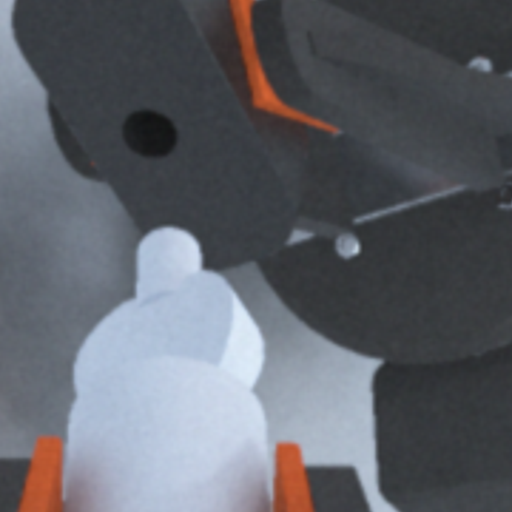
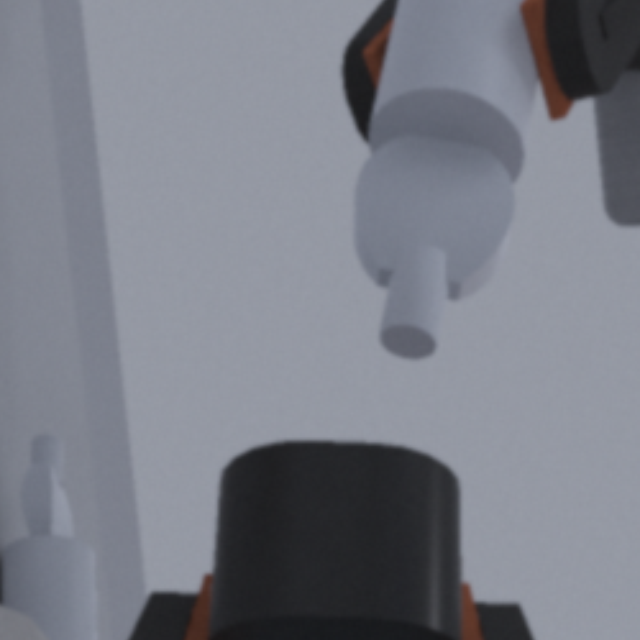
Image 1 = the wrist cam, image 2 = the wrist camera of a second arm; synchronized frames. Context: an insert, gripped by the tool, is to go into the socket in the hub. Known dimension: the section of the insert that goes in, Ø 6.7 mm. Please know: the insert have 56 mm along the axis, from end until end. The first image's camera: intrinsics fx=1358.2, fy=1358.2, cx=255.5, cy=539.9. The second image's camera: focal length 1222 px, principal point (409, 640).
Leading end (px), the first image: (169, 252)
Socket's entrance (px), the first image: (149, 134)
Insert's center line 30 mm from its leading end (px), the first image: (167, 450)
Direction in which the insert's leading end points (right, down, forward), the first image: [-0.04, -0.76, 0.65]
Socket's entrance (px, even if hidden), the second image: (321, 560)
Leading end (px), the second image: (407, 342)
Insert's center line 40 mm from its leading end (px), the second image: (462, 68)
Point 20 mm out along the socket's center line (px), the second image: (327, 391)
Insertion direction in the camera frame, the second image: [-0.01, 0.92, -0.38]
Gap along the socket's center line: 27.6 mm
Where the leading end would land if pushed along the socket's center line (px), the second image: (406, 568)
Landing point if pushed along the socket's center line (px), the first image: (205, 103)
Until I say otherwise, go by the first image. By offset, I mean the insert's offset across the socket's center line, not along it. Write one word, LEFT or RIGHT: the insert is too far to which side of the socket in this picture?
RIGHT
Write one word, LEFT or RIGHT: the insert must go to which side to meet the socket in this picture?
LEFT
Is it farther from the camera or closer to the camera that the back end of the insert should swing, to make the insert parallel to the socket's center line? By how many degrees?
Farther, 5°
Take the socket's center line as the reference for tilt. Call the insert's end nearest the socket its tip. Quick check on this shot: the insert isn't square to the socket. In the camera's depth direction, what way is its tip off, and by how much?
Away from the camera, 5°
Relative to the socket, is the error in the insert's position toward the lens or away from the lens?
Toward the lens
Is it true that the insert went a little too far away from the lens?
No
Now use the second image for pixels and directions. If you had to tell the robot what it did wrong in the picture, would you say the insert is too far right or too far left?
I'd say it's too far right.
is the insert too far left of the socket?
no
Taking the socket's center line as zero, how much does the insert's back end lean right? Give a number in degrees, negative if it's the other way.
9
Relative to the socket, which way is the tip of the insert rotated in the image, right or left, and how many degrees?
Left, 9 degrees
